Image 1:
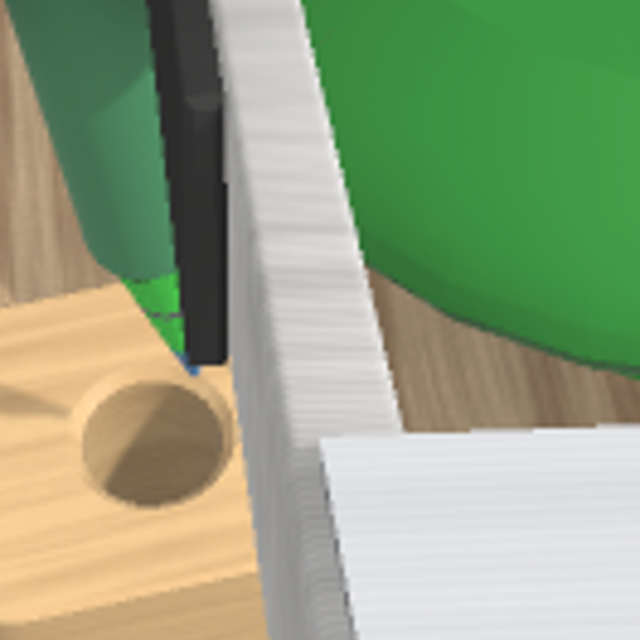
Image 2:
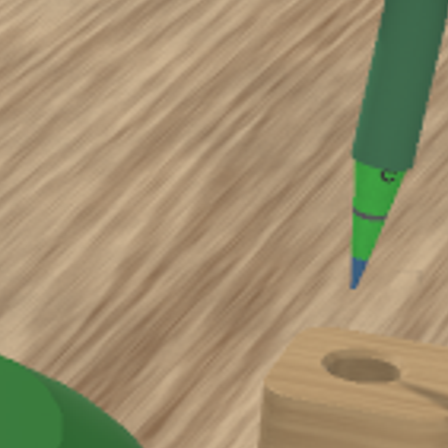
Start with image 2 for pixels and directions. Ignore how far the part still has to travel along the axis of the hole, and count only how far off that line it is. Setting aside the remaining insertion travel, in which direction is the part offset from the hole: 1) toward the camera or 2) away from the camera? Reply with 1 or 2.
2
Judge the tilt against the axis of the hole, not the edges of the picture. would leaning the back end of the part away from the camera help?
no
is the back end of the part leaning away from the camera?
yes
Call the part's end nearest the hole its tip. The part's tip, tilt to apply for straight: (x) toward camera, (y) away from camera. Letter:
y
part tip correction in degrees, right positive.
7
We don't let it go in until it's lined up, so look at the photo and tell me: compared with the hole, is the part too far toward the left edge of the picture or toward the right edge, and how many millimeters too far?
Toward the left edge, 3 mm
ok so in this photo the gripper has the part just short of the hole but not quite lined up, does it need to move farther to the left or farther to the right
farther to the right
